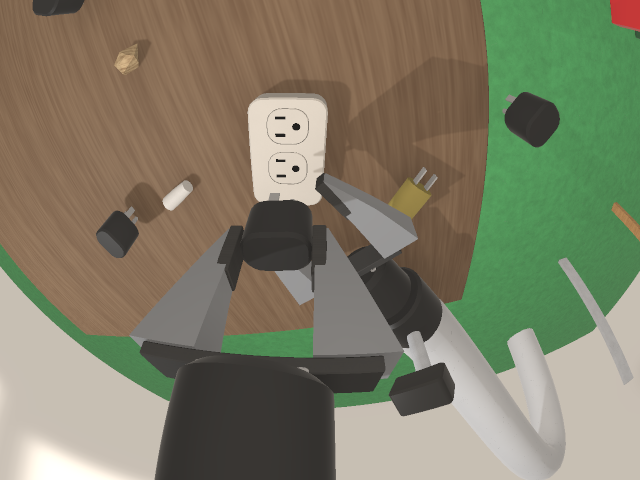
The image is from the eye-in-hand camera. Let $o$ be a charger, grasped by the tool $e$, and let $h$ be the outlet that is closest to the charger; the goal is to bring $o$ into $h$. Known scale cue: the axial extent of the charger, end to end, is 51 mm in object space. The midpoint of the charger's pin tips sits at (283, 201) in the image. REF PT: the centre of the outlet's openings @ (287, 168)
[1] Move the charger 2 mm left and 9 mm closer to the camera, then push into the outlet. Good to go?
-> No. Turn the charger 3 degrees clockwise, as seen from its back end. Then make that move, and slide it straight in.
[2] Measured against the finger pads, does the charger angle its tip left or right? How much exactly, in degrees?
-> 1 degree left
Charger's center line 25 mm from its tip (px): (280, 224)
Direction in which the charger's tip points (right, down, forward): [-0.02, -0.65, 0.76]
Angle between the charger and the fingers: 1 degree
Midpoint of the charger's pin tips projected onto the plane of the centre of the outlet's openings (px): (287, 179)
